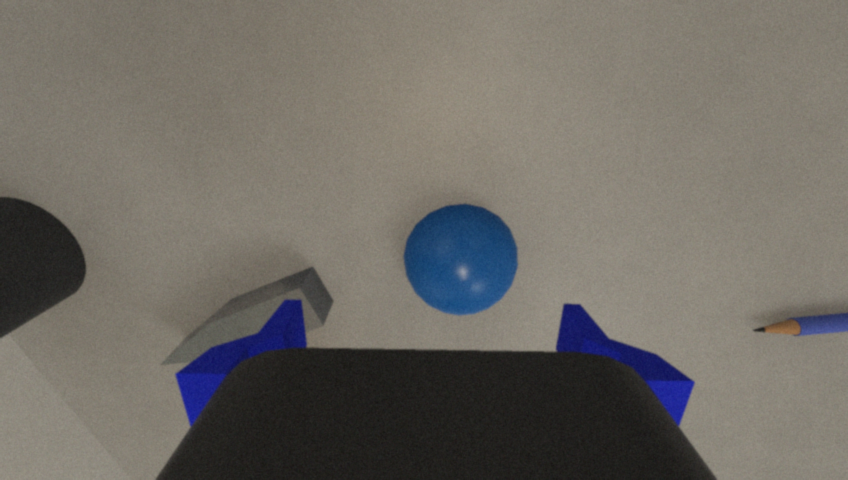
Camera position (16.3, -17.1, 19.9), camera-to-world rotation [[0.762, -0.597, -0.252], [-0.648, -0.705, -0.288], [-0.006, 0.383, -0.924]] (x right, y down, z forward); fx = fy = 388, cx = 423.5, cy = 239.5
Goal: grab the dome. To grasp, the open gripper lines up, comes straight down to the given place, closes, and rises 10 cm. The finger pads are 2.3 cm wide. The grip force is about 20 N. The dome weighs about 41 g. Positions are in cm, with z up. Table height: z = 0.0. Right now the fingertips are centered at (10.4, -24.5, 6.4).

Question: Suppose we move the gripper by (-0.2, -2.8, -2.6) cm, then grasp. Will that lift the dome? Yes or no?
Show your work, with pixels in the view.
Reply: Open fingertips: (358, 331) and (570, 335)
Their height above the table: 3.8 cm
Way in: clear.
Between the pads: nothing. They close 0.8 cm short of it.
Answer: No
